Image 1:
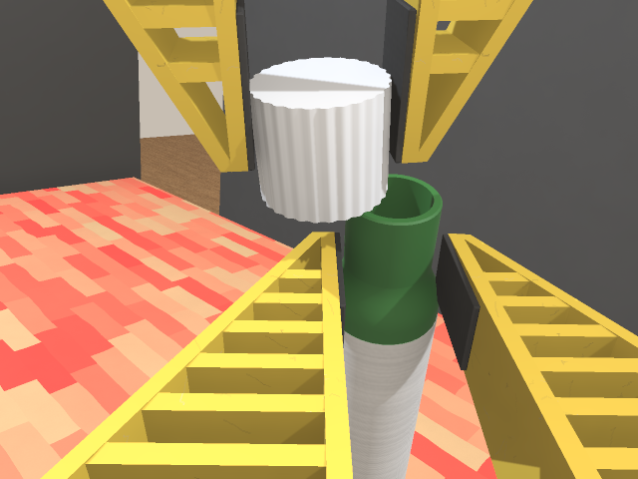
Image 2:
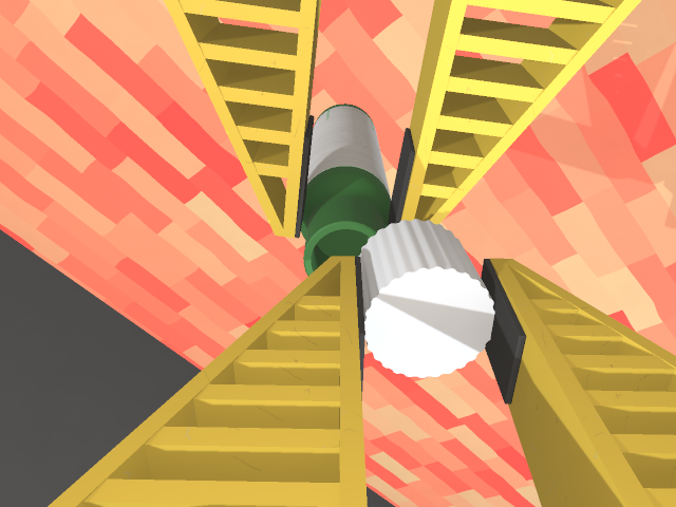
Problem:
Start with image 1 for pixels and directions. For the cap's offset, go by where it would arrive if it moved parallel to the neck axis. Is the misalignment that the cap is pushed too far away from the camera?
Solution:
No

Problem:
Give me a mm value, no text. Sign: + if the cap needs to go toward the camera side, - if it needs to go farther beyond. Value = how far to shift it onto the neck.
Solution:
-2.0

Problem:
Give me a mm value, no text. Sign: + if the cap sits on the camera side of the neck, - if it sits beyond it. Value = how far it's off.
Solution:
2.0

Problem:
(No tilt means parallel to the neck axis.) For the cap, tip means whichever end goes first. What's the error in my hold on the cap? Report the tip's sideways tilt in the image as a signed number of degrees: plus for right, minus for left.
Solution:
3°

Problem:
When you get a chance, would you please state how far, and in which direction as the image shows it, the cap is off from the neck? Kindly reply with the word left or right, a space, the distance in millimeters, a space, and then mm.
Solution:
left 11.9 mm

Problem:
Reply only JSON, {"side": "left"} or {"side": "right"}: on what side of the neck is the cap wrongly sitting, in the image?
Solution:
{"side": "left"}

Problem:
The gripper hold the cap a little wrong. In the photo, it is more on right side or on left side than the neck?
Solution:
Left side
